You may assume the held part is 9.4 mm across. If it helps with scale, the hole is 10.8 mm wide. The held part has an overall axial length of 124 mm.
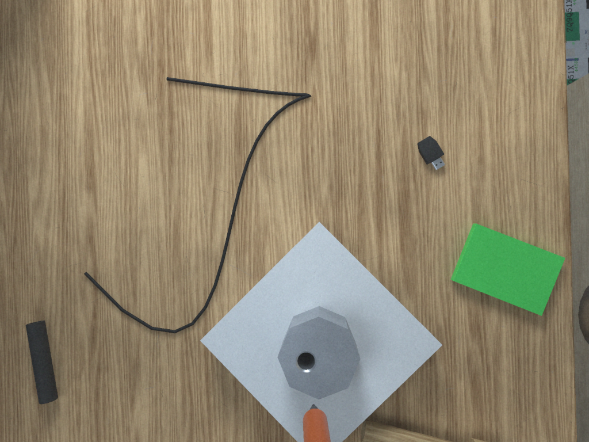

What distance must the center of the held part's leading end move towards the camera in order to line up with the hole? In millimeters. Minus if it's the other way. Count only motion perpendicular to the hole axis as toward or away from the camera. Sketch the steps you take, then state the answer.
Leading end at [313, 405], hole at [306, 361]
Gap along the axis ≈ 83.0 mm
Pushed straight in, it lands at [316, 348]
Its miss has a component of 14.5 px closer to the camera
Scale that way ≈ 1.64 px/mm
Offset = 14.5 / 1.64 = 8.8 mm
Final answer: -8.8
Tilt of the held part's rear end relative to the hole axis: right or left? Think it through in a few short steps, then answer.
Leading end at [313, 405]
20 mm back along its center line: [315, 427]
If it were straight, that would be at [312, 427]
The difference has a component of 3.4 px right
At about 2.7 px/mm, that's 3.4 / 2.7 = 1.3 mm
Its rear end leans asin(1.3 / 20) = 4° that way, so its leading end points left
Final answer: Right
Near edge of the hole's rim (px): [306, 352]
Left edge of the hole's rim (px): [297, 360]
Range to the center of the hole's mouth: 27.8 cm
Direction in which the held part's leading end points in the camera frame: [0.00, 0.00, 1.00]
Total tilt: 4°
